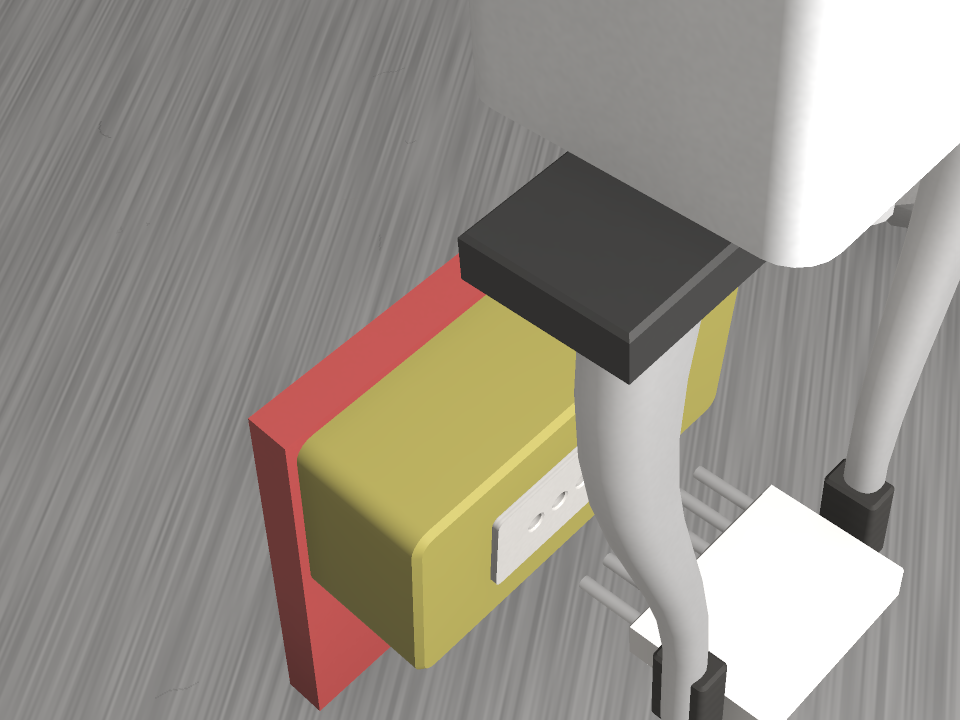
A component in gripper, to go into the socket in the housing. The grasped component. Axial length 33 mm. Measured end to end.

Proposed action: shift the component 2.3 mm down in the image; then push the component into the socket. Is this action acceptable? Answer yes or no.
No. That move goes the wrong way. Tilt the component's rear end 3° down in the image and 5° away from the camera, pivoting on its leading end. Move the component 2.3 mm up in the image. Then guide it straight in.
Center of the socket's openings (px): [594, 468]
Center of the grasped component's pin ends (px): [641, 525]
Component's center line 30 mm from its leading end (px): [815, 643]
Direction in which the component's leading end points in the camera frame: [-0.73, -0.48, 0.49]
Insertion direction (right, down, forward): [-0.73, -0.55, 0.41]
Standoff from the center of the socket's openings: 10.6 mm
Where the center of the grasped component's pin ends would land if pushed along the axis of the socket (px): [585, 482]
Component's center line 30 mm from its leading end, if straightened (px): [812, 655]
